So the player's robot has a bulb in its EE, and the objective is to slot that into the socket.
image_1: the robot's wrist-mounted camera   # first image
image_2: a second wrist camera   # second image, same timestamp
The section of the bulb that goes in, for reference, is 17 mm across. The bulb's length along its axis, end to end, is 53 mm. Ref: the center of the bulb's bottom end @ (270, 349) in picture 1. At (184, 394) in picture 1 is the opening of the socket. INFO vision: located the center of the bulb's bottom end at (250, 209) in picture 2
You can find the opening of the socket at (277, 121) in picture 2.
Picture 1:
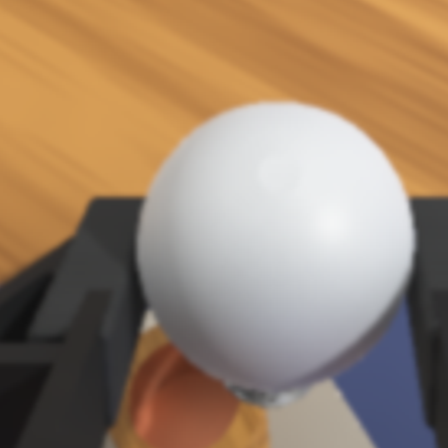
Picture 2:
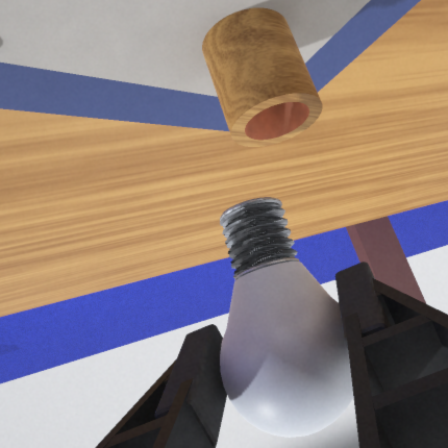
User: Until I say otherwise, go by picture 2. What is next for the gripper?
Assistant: Tilt the bulb's back end 3° to the right, pivoting on its leading end. Move the bulb 14.4 mm to the right and 3.0 mm nearer to the camera. Then guide it straight in.
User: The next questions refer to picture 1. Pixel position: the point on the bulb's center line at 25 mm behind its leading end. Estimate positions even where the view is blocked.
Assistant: (274, 280)
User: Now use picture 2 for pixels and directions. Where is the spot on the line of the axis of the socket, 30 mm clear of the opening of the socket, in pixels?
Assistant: (316, 224)
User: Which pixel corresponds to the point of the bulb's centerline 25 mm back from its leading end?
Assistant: (277, 305)
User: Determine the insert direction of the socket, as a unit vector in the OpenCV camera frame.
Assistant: [-0.34, -0.87, 0.36]
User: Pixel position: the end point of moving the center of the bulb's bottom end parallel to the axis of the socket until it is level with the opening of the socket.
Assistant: (228, 144)
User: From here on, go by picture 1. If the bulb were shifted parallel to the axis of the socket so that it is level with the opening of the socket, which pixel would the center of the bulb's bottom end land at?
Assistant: (274, 392)
